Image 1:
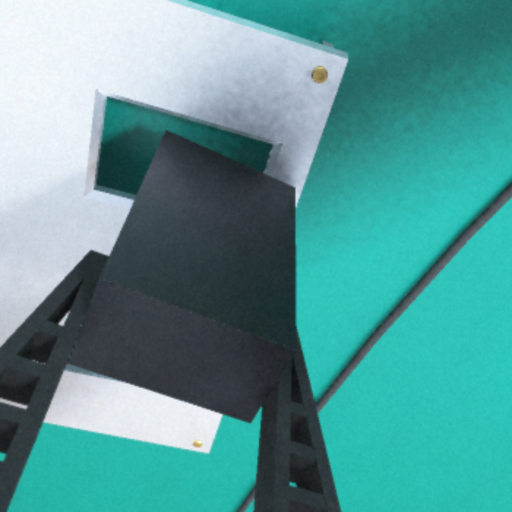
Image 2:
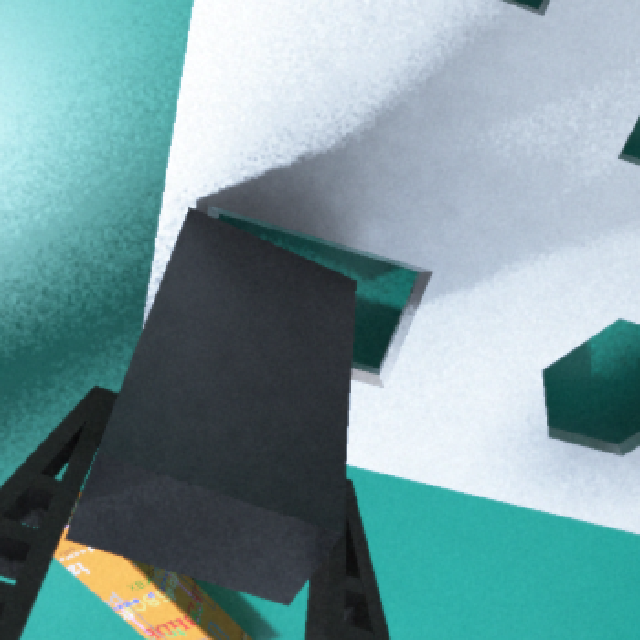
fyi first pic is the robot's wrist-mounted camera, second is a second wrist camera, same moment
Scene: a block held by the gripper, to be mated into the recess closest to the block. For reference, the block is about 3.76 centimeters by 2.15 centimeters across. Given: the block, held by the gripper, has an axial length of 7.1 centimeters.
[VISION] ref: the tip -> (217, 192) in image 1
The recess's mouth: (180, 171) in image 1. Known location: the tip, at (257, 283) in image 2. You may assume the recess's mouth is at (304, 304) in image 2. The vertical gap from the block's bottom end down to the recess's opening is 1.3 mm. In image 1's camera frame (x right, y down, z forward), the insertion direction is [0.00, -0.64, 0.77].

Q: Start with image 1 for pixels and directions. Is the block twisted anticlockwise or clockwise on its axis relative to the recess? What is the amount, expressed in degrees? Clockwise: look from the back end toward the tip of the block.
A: clockwise, 9.0 degrees
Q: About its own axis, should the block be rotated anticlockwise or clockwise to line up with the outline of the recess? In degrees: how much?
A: anticlockwise, 9.0 degrees
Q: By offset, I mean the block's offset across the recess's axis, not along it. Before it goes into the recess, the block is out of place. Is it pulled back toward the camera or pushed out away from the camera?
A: Pushed out
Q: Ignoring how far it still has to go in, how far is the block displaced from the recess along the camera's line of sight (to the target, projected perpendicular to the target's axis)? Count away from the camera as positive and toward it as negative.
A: +2.3 mm
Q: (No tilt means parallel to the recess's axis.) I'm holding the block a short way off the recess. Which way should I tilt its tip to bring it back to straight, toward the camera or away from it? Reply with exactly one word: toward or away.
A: toward
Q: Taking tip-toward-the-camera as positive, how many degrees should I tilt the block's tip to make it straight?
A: 4.4 degrees
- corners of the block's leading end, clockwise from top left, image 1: (166, 129), (295, 187), (263, 247), (140, 196)
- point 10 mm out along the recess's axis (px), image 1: (174, 189)
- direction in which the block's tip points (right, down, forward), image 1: [-0.02, -0.58, 0.82]
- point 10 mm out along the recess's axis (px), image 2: (301, 328)
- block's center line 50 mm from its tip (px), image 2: (222, 444)
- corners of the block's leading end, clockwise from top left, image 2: (188, 206), (356, 280), (316, 351), (158, 287)
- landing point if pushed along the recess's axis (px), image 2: (257, 281)
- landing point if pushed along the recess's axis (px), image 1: (218, 189)
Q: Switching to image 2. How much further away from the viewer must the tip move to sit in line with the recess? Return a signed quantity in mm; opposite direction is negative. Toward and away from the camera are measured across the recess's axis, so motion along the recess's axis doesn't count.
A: 3.5
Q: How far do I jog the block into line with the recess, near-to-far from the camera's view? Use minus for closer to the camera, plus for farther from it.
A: +3.5 mm
